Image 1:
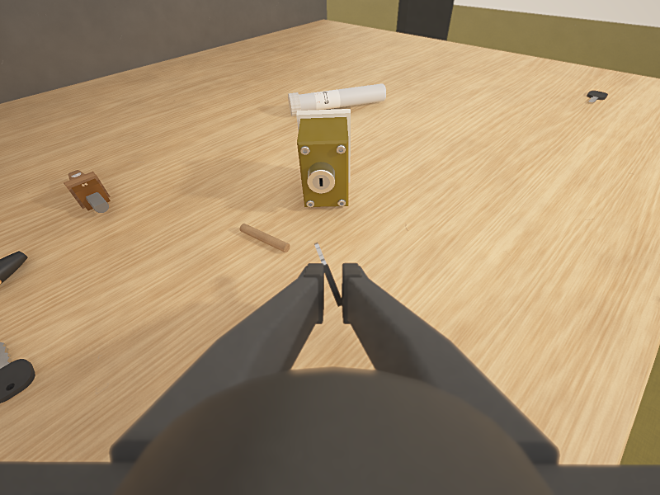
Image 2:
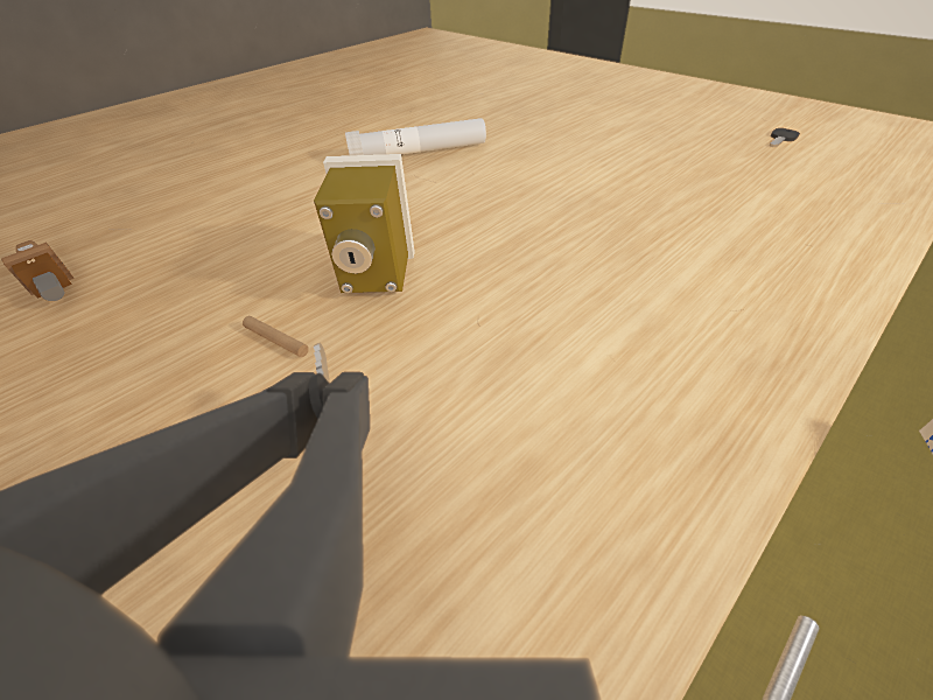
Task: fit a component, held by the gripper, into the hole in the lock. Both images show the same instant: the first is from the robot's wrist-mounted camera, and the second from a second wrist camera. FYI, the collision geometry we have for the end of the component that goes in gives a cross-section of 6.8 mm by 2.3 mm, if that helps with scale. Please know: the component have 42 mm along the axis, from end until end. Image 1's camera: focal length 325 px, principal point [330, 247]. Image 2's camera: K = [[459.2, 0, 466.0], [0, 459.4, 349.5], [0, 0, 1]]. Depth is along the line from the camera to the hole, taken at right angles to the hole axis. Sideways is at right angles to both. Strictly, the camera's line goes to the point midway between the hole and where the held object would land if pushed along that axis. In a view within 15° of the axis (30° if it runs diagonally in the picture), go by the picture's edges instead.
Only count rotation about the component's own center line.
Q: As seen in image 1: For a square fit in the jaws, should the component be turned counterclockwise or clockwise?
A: Clockwise

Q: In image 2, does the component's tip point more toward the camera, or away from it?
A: Away

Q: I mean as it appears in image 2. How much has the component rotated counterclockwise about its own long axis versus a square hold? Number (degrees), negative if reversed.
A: 12.6
